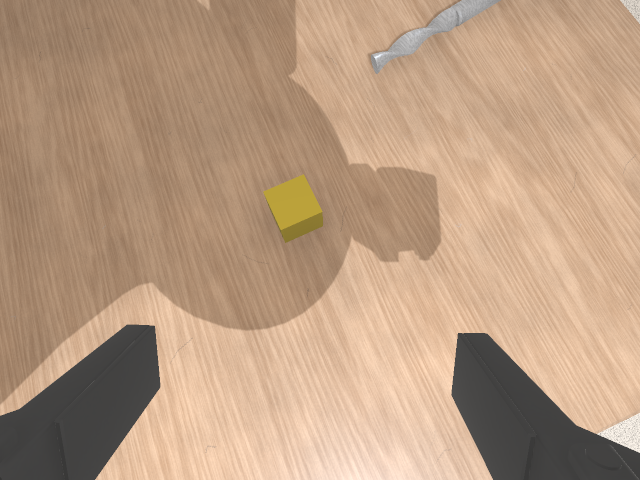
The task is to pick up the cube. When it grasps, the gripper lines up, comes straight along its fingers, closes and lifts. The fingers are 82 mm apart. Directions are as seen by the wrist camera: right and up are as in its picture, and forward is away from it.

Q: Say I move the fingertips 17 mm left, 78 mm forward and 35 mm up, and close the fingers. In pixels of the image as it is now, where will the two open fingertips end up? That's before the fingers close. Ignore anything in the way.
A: (191, 234) and (361, 238)

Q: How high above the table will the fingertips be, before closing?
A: 19 mm

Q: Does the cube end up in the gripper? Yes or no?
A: No
